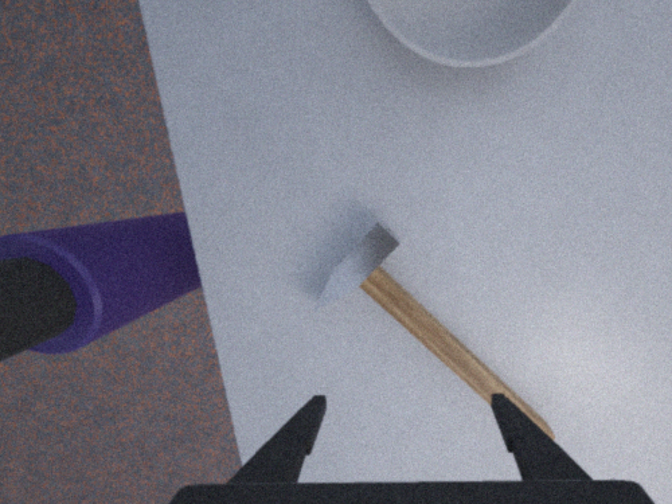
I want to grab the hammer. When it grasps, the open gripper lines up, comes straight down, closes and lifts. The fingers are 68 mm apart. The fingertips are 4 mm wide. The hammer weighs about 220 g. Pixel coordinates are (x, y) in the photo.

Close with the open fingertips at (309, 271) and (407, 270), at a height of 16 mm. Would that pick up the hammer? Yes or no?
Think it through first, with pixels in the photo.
Way in: clear.
The fingers overlap it by 4 mm from their tips.
Width at the pads: 31 mm
Once gripped, the pads press on it about 10° from head-on.
Weight: about 220 g
Center of mass: (375, 278), 16 mm horizontally from the middle of where it's gripped
The pads can hold that.
Answer: Yes
